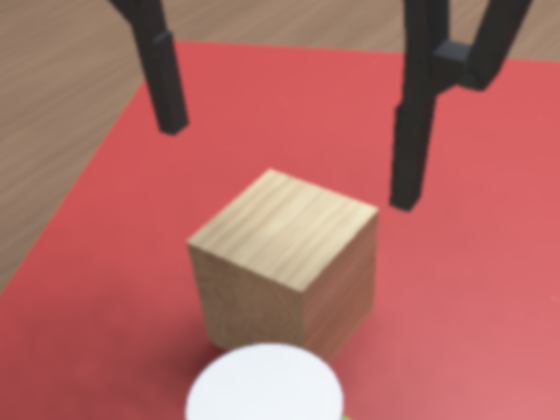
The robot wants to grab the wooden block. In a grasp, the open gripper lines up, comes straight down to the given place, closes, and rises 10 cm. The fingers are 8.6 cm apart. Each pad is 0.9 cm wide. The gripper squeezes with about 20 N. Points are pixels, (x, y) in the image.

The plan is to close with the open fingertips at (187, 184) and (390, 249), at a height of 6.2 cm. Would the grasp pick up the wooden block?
No.
